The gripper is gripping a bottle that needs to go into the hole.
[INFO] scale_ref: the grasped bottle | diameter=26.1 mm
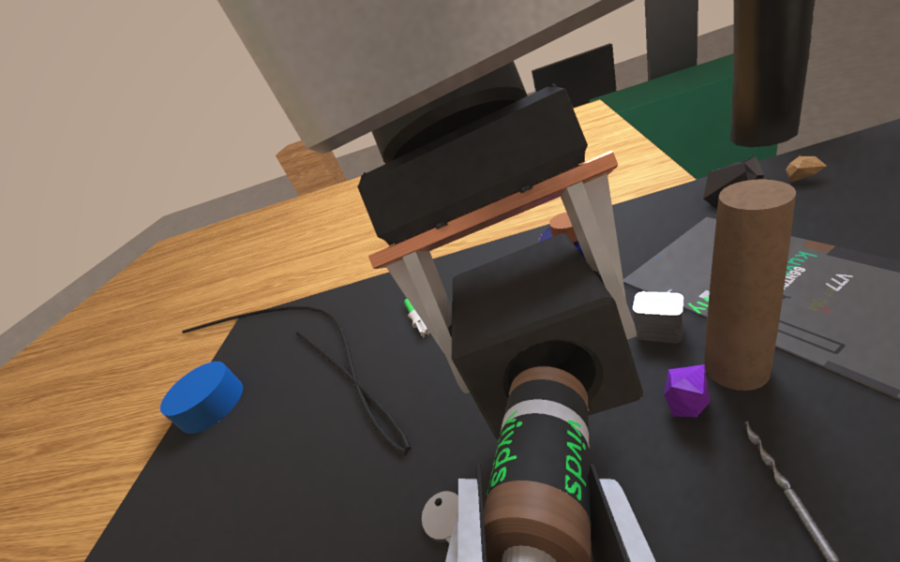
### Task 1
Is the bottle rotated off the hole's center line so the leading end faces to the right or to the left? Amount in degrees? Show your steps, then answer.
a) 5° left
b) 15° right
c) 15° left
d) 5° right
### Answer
Leading end at (548, 393)
50 mm back along its center line: (534, 533)
If it were straight, that would be at (592, 539)
The difference has a component of 54.2 px to the left
At about 4.19 px/mm, that's 54.2 / 4.19 = 12.9 mm
Its back end leans asin(12.9 / 50) = 15° that way, so its leading end points to the right
Answer: b
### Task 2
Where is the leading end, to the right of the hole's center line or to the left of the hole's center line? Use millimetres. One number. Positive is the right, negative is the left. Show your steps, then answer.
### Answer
Leading end at (548, 393), hole at (552, 380)
Gap along the axis ≈ 4.8 mm
Pushed straight in, it lands at (545, 383)
Its miss has a component of 7.9 px to the left
Scale that way ≈ 2.83 px/mm
Offset = 7.9 / 2.83 = 2.8 mm
Answer: -2.8
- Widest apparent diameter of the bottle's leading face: 65 px
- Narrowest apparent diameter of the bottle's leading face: 48 px
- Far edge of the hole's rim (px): (562, 411)
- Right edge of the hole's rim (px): (596, 368)
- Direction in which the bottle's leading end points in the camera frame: [0.28, -0.45, 0.85]
